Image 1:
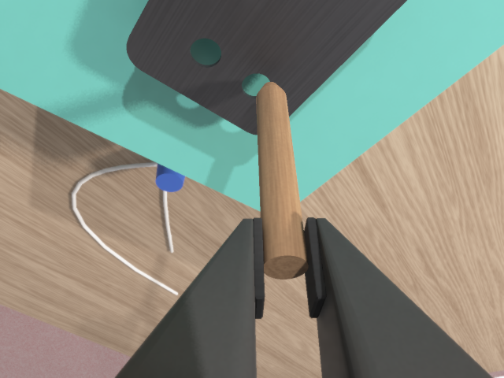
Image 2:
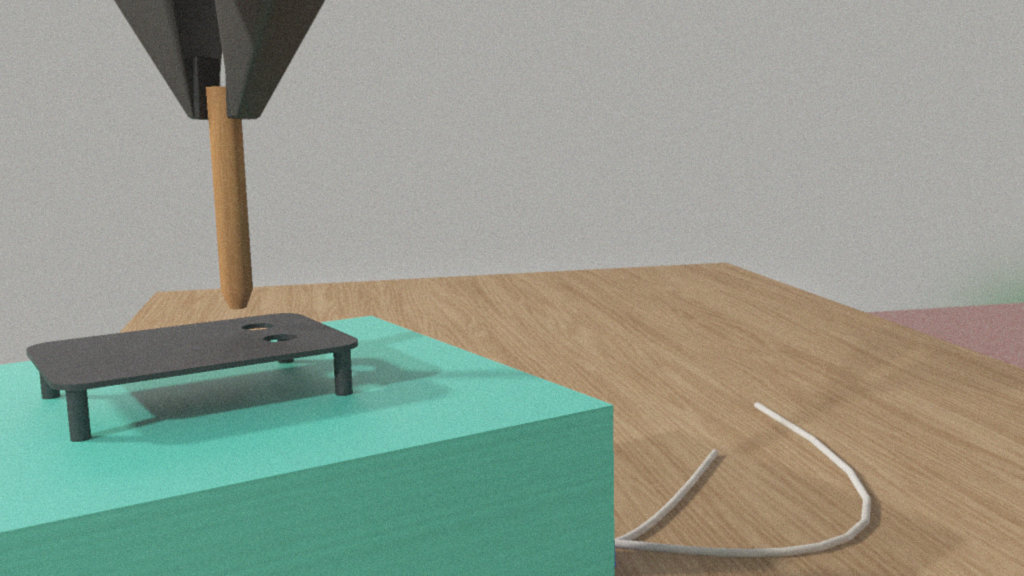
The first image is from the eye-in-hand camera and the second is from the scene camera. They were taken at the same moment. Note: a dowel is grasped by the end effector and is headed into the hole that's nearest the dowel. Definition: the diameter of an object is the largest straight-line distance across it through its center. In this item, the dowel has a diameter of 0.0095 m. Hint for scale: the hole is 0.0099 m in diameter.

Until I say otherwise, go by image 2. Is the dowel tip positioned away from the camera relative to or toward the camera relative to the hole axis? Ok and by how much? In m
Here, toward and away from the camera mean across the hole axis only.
toward, 0.0001 m

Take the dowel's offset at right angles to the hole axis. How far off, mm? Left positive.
5.4 mm

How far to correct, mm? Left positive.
-5.4 mm
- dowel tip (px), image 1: [270, 88]
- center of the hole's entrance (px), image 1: [256, 86]
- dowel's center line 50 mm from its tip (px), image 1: [280, 208]
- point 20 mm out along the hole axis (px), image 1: [257, 123]
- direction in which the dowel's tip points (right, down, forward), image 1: [-0.02, -0.74, 0.67]
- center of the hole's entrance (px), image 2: [257, 326]
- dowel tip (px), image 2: [238, 307]
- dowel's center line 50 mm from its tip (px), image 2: [226, 141]
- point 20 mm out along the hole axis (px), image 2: [253, 261]
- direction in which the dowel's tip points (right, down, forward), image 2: [0.02, 0.99, 0.17]
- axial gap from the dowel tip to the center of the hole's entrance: 0.0062 m
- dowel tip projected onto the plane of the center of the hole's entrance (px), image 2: [239, 327]
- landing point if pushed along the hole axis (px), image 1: [269, 78]

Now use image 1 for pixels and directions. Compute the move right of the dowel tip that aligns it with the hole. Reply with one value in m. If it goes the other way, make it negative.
-0.0046

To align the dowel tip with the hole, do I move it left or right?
left
